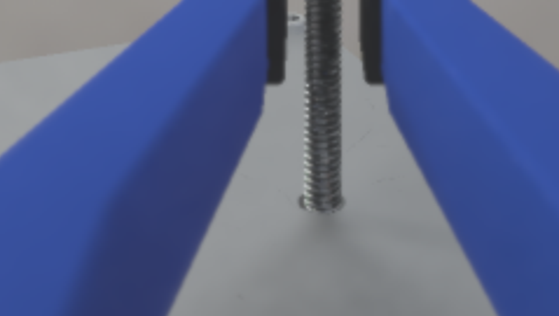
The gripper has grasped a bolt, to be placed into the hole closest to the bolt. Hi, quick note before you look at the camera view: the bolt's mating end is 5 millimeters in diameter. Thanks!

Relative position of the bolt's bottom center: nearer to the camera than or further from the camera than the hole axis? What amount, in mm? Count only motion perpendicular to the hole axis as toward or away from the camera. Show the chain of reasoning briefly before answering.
Bottom at [322, 205], hole at [321, 201]
Gap along the axis ≈ 1.6 mm
Pushed straight in, it lands at [322, 216]
Its miss has a component of 14.8 px nearer to the camera
Scale that way ≈ 3.94 px/mm
Offset = 14.8 / 3.94 = 3.8 mm
Answer: nearer, 3.8 mm
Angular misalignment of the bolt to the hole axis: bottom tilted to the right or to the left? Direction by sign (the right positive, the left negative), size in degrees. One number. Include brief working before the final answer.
Bottom at [322, 205]
20 mm back along its center line: [323, 61]
If it were straight, that would be at [323, 61]
The difference has a component of 0.0 px to the left
At about 7.82 px/mm, that's 0.0 / 7.82 = 0.0 mm
Its top leans asin(0.0 / 20) = 0° that way
Answer: 0
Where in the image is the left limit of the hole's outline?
[297, 201]
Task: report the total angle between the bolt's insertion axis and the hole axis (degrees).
0°
